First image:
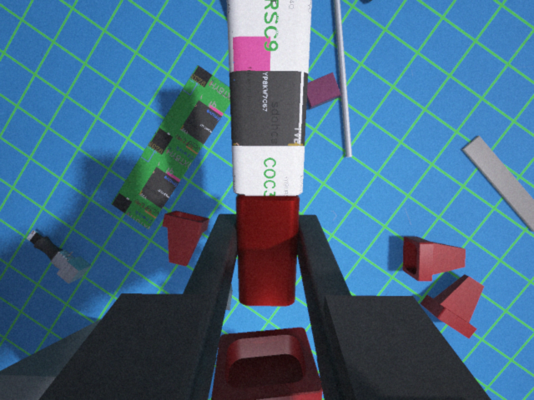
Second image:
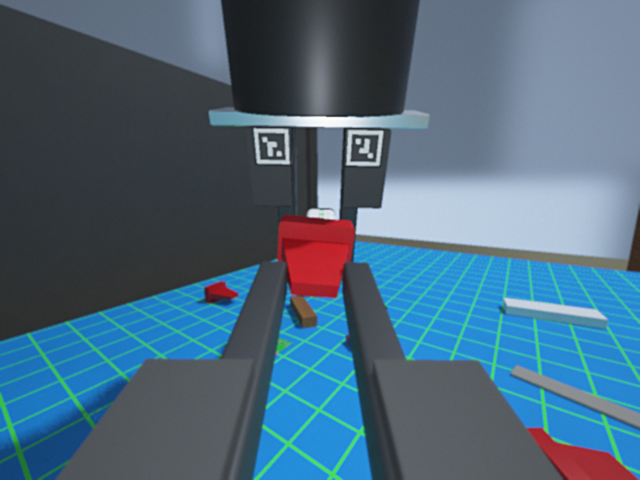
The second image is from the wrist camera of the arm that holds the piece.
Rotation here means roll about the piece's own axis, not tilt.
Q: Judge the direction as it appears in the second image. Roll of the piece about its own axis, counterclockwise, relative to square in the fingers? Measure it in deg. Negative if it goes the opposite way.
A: -5

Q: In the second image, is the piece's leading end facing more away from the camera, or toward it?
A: away

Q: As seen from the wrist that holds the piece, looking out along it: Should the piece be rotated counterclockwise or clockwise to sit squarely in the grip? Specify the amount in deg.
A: counterclockwise, 5°

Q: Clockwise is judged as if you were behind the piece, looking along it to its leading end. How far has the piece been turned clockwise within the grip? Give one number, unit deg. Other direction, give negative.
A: 5
